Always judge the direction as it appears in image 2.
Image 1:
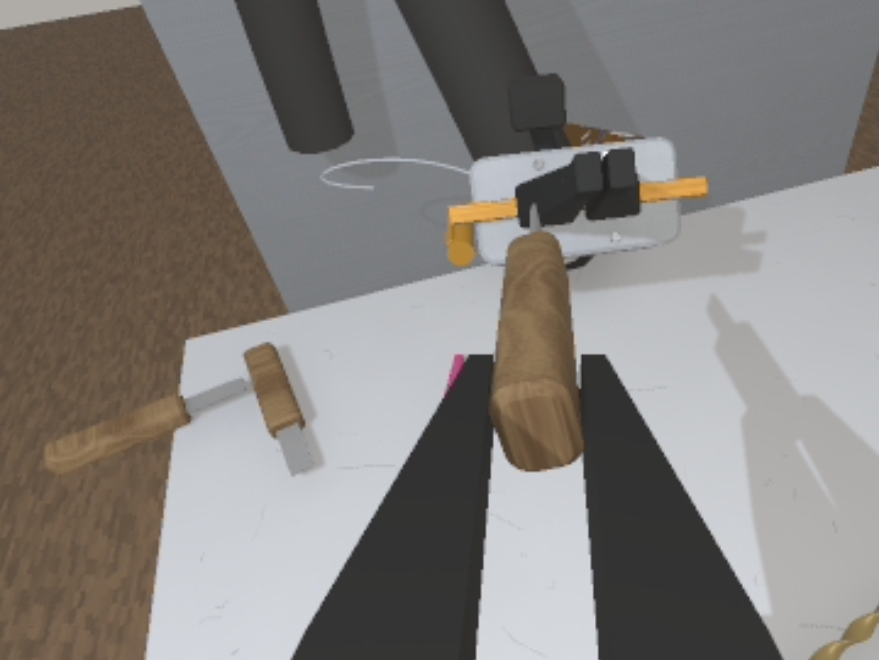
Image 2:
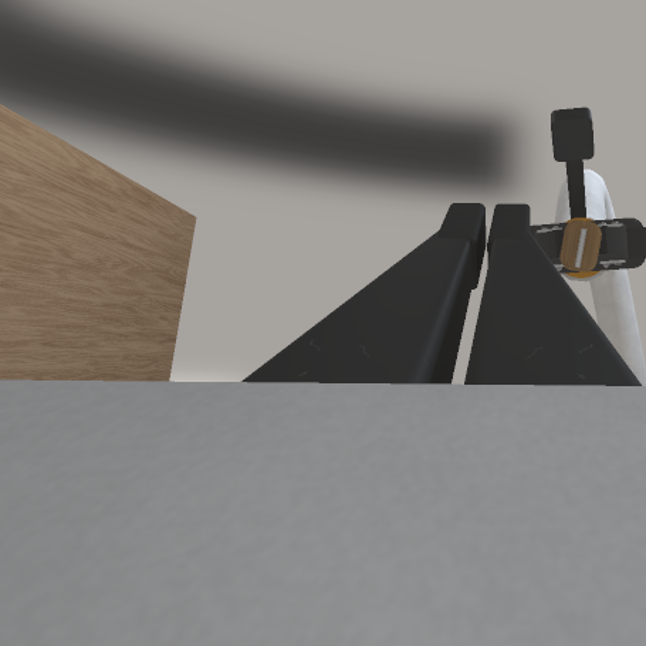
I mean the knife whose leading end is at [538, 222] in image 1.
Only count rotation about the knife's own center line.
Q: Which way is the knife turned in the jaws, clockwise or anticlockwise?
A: clockwise
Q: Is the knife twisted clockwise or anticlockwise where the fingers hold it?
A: clockwise
